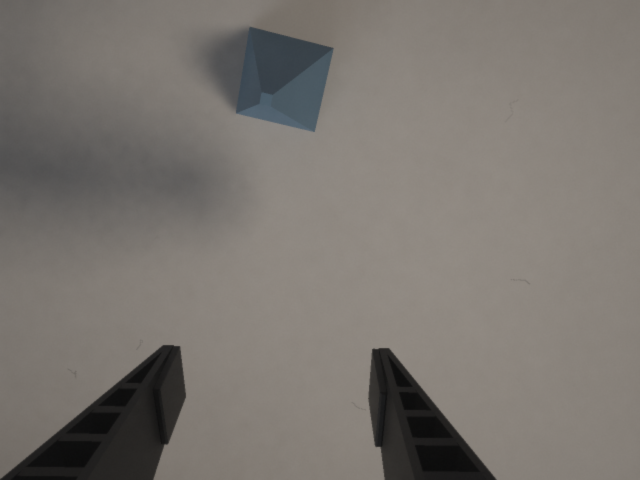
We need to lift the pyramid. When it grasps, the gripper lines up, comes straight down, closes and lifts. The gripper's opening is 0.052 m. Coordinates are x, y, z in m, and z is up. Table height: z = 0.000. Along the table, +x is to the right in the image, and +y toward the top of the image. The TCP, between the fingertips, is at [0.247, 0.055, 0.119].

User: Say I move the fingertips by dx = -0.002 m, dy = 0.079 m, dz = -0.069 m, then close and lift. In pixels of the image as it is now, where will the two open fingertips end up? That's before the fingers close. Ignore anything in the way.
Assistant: [204, 59] and [352, 62]

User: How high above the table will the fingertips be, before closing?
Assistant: 0.050 m

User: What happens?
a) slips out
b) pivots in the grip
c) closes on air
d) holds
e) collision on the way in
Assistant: d

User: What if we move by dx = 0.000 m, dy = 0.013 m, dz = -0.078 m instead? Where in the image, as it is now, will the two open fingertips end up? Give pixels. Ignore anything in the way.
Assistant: [229, 227] and [352, 229]

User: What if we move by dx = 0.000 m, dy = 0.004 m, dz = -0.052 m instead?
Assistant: [219, 274] and [356, 276]

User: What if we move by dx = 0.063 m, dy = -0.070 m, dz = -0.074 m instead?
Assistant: [370, 388] and [476, 389]

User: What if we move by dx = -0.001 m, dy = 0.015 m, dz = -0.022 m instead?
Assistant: [193, 284] and [360, 287]
